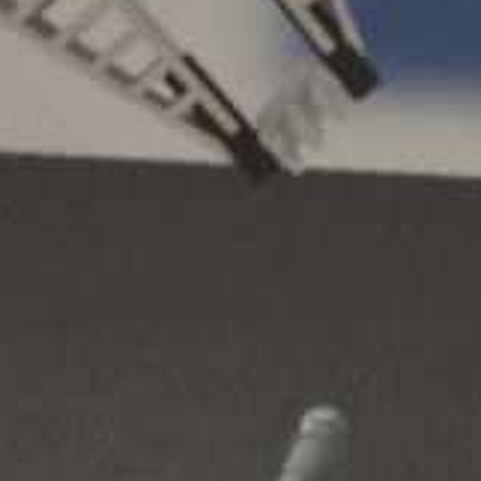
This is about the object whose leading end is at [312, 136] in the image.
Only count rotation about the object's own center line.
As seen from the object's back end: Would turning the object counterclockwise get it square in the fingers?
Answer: Yes

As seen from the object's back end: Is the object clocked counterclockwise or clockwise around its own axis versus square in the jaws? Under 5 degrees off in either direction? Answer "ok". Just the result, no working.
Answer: Clockwise

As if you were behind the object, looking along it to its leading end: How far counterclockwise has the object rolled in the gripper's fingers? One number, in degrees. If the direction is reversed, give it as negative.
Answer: -11
